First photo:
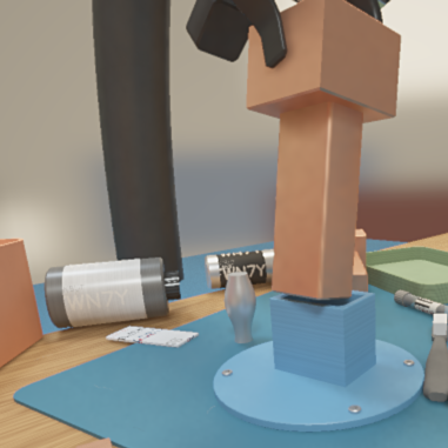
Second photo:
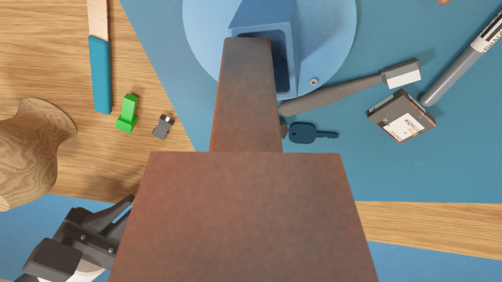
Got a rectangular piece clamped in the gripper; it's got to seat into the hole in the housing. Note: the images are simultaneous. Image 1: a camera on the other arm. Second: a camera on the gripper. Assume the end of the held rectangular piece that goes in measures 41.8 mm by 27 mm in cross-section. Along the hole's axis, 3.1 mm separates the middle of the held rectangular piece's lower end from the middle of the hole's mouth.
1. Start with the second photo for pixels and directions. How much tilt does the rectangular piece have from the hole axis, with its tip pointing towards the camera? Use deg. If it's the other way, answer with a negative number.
-5

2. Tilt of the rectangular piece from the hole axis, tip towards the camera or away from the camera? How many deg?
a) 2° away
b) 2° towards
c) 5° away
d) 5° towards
c

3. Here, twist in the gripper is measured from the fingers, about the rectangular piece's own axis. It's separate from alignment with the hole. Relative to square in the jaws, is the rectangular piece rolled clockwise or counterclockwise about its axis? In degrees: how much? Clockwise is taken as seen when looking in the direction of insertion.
0°

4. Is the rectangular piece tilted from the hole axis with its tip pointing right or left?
left

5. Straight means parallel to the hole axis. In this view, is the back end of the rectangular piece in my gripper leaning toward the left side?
No

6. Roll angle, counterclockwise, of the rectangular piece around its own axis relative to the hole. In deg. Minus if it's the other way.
-12

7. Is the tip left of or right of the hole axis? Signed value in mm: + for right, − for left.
-10.2

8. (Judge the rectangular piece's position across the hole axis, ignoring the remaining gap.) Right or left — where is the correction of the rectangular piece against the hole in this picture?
Right

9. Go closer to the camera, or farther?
Closer.

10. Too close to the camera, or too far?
Too far.
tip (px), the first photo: (310,294)
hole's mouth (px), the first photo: (322,295)
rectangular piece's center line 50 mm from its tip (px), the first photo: (315,206)
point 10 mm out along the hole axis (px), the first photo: (321,279)
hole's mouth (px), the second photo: (264,65)
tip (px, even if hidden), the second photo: (246,68)
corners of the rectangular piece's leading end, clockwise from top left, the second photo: (225,38), (268,38), (264,95), (228,94)
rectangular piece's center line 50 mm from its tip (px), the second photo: (246,119)
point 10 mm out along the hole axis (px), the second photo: (262,74)
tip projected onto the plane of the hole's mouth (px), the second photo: (247,66)
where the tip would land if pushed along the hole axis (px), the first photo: (311,300)
